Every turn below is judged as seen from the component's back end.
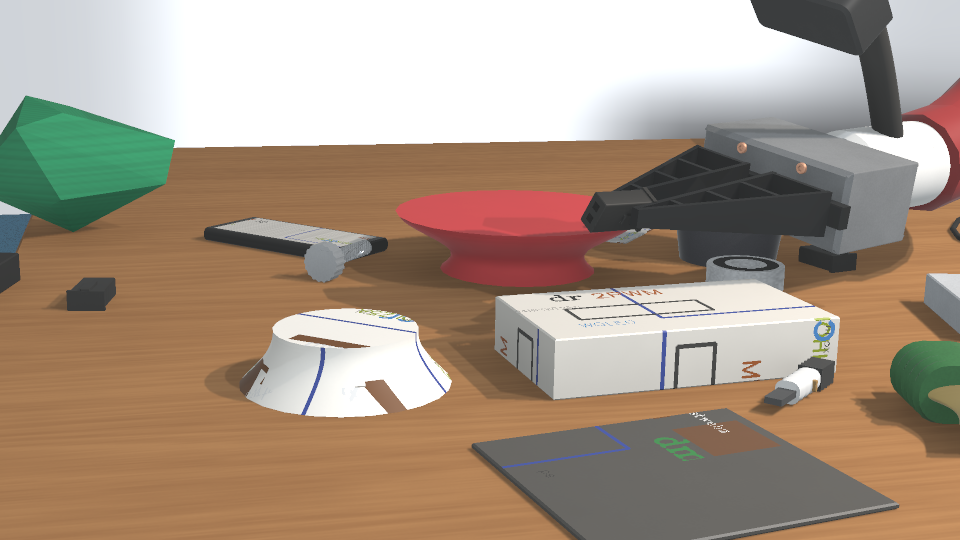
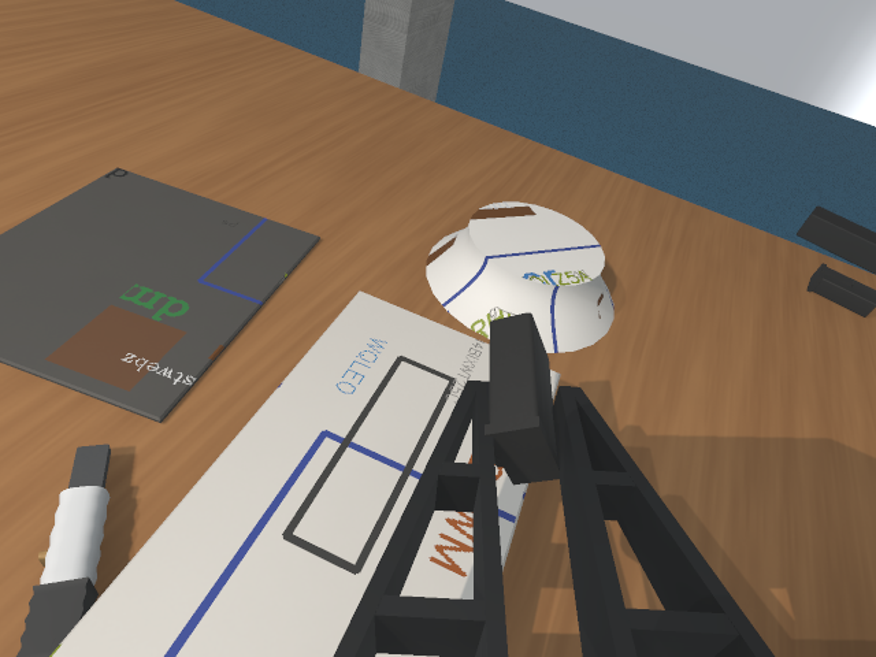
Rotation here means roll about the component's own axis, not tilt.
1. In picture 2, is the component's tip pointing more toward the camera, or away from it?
away

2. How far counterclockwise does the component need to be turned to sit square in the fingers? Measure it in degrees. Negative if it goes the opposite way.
-25
